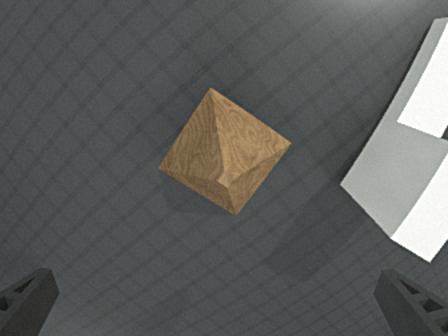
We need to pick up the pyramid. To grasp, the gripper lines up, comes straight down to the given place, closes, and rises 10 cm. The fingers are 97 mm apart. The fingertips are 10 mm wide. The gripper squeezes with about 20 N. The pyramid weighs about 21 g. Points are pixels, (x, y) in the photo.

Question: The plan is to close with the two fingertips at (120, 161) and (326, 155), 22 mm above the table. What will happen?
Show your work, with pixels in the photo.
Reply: Way in: clear.
The fingers overlap it by 13 mm from their tips.
They meet a corner or a slope.
That's too steep for friction to hold.
Answer: It slips out of the fingers as they lift.
